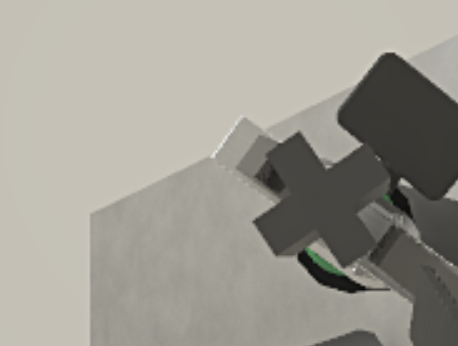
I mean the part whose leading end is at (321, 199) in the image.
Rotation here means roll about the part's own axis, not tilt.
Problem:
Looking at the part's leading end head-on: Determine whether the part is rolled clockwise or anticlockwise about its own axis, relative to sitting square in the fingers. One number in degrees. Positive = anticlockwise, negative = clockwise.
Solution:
-20
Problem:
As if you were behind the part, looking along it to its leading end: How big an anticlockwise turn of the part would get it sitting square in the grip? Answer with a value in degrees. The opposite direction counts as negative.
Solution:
-20
